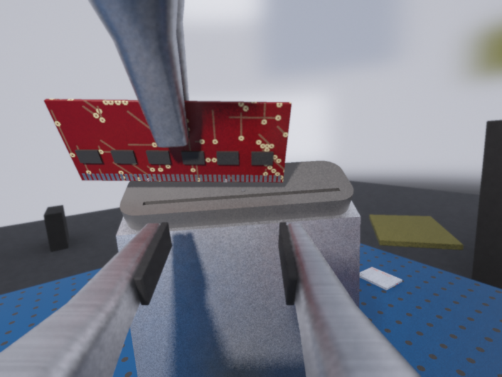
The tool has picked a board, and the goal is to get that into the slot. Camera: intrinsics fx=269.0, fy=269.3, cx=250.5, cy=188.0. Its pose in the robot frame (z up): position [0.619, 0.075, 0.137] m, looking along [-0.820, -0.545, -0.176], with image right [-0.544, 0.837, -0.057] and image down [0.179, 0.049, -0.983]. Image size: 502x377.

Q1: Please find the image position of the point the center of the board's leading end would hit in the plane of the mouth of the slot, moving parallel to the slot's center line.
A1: [186, 192]

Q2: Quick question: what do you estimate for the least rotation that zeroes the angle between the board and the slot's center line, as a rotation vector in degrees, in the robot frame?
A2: [1, 1, -1]

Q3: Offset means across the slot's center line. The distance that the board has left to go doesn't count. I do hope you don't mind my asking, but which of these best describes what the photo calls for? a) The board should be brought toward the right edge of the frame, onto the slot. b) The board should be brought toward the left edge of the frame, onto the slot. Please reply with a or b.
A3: a

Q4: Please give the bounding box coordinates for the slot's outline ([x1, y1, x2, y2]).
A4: [146, 188, 337, 204]

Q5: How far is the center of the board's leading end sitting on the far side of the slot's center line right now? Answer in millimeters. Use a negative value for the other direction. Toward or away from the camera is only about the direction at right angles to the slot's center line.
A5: 8

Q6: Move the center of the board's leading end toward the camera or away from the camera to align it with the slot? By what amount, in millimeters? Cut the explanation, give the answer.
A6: toward, 8 mm

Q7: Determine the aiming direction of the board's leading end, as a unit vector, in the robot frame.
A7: [-0.37, -0.32, -0.87]

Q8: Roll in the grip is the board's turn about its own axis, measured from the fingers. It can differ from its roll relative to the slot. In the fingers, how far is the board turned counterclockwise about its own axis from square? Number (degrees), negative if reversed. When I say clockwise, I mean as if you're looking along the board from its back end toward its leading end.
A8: -5

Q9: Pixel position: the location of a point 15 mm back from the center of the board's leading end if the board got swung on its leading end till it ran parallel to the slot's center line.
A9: [176, 151]

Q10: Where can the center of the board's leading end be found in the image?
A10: [183, 180]

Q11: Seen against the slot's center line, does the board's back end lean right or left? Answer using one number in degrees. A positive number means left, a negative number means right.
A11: -2

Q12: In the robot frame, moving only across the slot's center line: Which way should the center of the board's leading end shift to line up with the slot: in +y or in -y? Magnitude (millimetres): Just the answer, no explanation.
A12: +y, 23 mm

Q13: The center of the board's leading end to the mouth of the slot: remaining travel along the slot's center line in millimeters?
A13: 7 mm

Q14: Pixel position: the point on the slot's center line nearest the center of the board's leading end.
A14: [243, 183]

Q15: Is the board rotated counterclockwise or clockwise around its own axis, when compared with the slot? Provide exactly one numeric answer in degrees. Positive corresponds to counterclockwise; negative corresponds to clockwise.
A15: -5

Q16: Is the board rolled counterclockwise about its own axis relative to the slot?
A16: no

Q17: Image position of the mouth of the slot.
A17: [243, 196]
